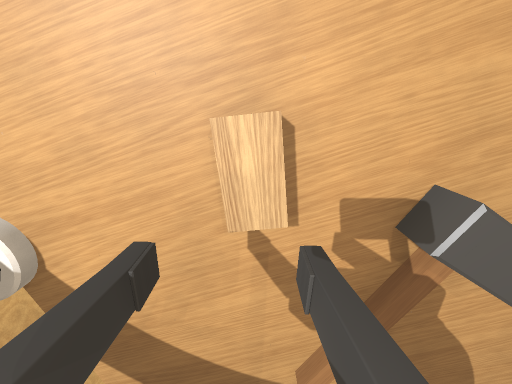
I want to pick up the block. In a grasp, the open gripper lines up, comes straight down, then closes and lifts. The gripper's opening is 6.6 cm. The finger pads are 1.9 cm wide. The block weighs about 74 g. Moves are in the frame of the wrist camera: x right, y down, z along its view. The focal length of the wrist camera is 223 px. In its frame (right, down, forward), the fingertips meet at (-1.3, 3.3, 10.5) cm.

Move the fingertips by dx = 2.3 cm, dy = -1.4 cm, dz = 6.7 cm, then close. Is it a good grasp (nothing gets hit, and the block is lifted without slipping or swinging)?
No
